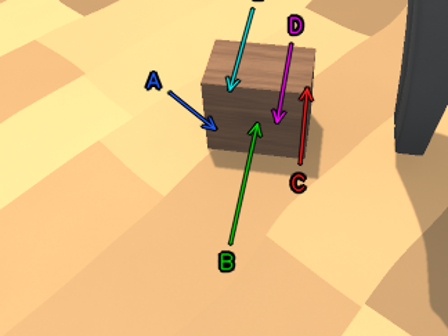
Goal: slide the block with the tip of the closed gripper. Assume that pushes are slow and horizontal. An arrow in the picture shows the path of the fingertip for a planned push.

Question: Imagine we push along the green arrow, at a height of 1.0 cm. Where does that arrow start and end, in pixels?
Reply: From (230, 243) to (257, 124)

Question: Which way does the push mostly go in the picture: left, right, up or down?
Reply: up

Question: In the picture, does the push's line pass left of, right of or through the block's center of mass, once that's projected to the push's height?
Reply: Through it

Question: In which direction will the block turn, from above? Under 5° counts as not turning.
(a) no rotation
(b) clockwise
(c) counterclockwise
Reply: a
